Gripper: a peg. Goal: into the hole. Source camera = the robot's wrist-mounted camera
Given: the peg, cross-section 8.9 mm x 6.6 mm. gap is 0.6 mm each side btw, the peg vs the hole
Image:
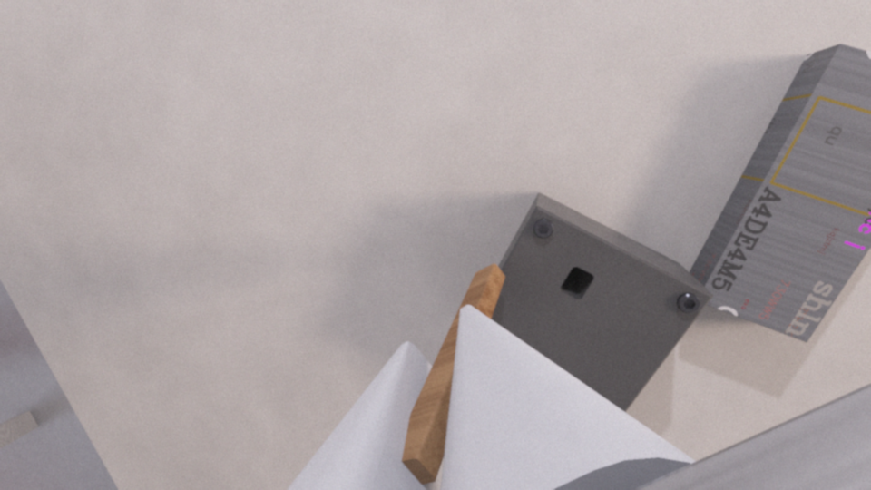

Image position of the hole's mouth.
(577, 283)
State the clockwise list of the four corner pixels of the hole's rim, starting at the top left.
(574, 264), (595, 276), (579, 301), (558, 290)
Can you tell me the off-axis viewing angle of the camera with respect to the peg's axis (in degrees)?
33°
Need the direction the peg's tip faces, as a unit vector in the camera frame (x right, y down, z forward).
[0.31, -0.45, 0.84]
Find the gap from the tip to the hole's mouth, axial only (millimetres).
4.6 mm
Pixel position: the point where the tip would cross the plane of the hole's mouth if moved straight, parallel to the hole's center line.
(491, 271)
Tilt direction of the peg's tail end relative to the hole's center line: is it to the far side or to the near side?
Far side
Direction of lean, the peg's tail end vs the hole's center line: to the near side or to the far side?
Far side
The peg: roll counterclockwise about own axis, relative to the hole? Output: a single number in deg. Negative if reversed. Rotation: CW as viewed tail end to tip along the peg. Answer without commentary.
-30
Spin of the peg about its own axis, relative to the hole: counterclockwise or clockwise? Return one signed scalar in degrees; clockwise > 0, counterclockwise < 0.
30
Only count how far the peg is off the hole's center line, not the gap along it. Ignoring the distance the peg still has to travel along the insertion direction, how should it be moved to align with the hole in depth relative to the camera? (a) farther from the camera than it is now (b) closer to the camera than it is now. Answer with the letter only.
a
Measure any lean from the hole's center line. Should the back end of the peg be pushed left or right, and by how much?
Right, 4°
